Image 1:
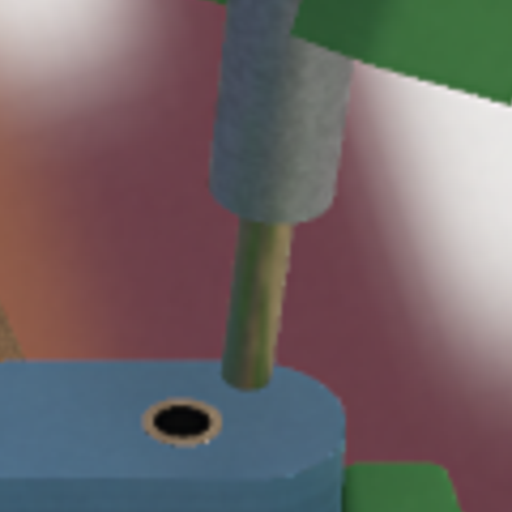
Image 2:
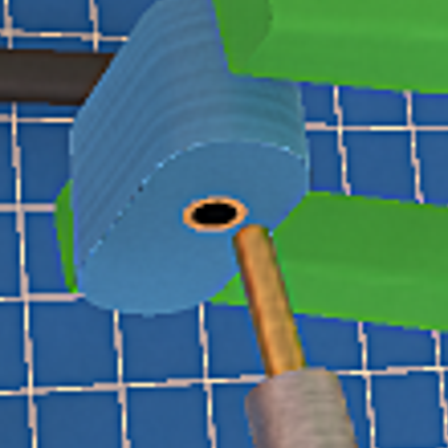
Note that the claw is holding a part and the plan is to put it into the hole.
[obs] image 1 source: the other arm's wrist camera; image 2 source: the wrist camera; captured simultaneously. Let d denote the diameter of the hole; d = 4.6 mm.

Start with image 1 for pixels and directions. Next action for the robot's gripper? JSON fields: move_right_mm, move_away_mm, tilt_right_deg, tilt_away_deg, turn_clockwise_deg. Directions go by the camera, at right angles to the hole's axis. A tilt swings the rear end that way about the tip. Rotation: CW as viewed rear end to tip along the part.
{"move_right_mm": -4.9, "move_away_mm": 0.9, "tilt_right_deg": -4, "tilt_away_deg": 6, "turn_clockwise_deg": 0}
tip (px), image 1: [245, 380]
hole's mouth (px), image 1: [182, 422]
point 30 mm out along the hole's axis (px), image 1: [188, 75]
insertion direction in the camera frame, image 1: [0.00, 0.90, 0.43]
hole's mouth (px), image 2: [214, 214]
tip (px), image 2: [249, 231]
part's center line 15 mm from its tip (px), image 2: [284, 364]
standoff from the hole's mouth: 4.7 mm
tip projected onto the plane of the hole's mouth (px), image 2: [245, 191]
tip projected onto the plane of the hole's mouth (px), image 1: [243, 430]

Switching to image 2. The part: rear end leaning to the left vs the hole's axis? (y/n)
no

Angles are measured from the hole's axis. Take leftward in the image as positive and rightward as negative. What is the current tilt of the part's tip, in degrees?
7°
